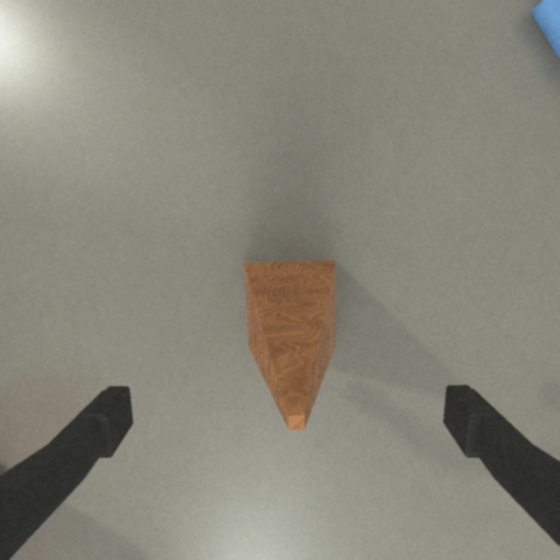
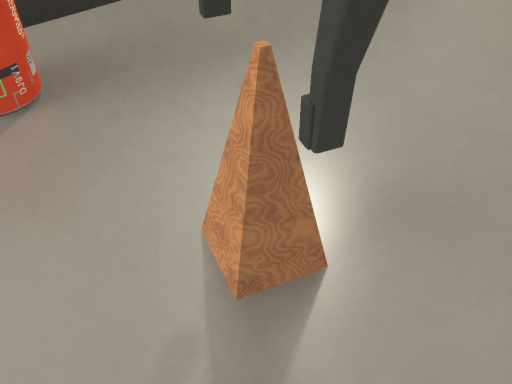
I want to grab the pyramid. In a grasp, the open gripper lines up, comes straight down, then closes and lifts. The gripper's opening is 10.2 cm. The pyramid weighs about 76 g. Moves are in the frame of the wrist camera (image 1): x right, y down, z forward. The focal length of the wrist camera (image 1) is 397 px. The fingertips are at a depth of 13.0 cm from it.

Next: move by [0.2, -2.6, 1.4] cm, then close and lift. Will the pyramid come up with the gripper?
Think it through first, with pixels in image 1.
Open fingertips: [153, 322] and [434, 321]
Their height above the table: 9.1 cm
Way in: clear.
Between the pads: nothing. They close 0.7 cm to the side of it.
Answer: No.
